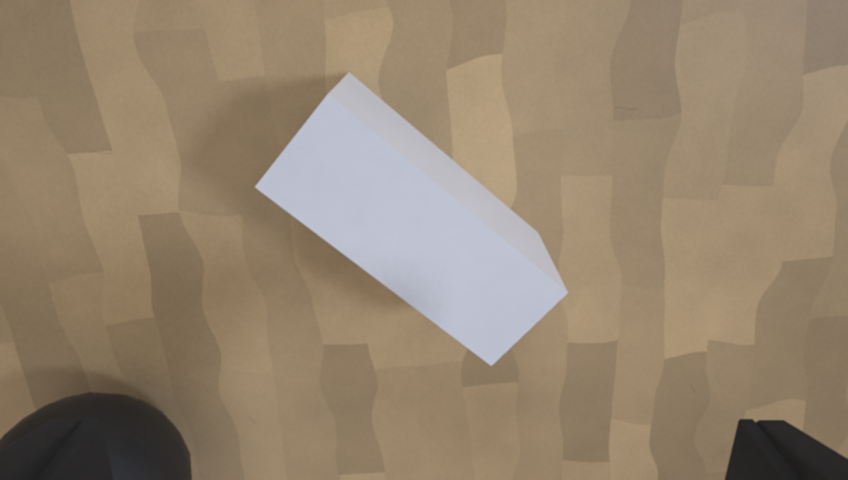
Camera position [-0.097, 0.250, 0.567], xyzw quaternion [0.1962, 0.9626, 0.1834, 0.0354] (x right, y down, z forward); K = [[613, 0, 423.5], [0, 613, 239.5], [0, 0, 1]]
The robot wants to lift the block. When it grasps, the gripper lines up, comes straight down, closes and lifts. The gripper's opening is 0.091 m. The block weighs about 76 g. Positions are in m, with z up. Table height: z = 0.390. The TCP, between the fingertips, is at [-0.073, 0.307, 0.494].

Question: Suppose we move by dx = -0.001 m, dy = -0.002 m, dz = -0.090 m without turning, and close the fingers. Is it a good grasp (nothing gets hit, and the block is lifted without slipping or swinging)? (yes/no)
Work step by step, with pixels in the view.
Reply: Open fingertips: [260, 225] and [584, 226]
Their height above the table: 0.015 m
Way in: clear.
The fingers overlap it by 0.027 m from their tips.
Width at the pads: 0.058 m
Once gripped, the pads press on it about 10° from head-on.
Weight: about 76 g
Center of mass: [417, 213], 0.009 m horizontally from the middle of where it's gripped
The pads can hold that.
Answer: yes

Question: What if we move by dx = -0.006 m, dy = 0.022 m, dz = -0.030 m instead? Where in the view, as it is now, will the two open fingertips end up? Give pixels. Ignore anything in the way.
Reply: [267, 421] and [714, 422]

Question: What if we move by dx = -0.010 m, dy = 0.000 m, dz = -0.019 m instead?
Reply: [210, 357] and [736, 358]

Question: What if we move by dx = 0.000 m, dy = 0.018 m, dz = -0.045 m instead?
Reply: [247, 371] and [653, 372]
